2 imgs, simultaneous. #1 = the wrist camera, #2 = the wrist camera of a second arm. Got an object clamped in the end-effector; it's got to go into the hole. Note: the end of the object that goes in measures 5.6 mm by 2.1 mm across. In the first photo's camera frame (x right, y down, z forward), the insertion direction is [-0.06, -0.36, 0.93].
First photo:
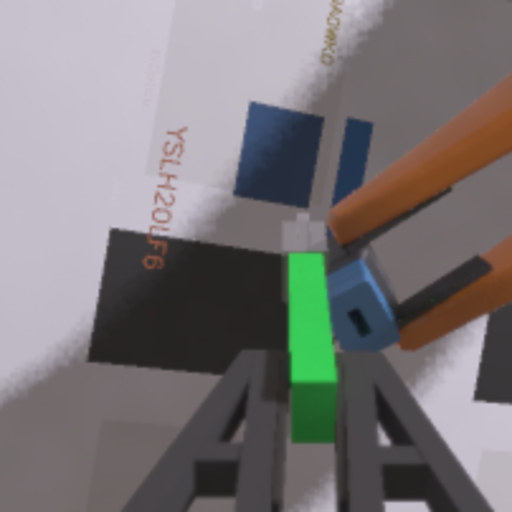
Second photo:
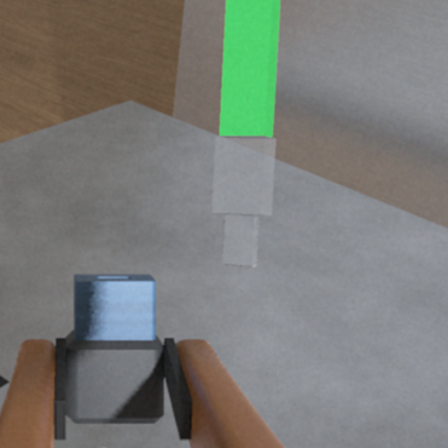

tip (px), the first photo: [302, 228]
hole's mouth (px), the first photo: [359, 322]
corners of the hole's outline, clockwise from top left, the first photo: [346, 312], [358, 306], [373, 332], [361, 338]
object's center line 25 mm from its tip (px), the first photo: [305, 284]
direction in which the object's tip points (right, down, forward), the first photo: [-0.02, -0.33, 0.94]
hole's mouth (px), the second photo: [113, 277]
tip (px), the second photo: [239, 265]
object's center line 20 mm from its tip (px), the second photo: [245, 149]
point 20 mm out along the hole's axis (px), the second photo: [113, 161]
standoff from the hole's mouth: 2.1 mm
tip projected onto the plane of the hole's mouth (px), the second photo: [239, 277]
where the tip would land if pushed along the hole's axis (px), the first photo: [301, 224]

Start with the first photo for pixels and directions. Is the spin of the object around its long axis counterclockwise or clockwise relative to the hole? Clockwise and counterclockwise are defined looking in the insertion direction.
clockwise

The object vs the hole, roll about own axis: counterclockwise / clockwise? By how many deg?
29° clockwise

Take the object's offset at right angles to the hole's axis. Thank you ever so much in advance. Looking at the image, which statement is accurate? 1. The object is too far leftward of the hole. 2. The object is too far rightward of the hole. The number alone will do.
1

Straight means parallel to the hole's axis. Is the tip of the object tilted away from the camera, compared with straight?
Yes

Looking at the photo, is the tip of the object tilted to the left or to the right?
To the right.

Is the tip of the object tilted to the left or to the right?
The tip is tilted to the right.

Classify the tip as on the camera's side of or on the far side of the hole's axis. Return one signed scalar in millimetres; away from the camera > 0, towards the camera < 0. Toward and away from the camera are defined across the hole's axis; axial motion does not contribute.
-20.7

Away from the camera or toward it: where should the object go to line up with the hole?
Away from it

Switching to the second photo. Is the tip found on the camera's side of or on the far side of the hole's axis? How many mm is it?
3.0 mm to the far side

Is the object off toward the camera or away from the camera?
away from the camera

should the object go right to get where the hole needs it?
no

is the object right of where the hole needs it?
yes
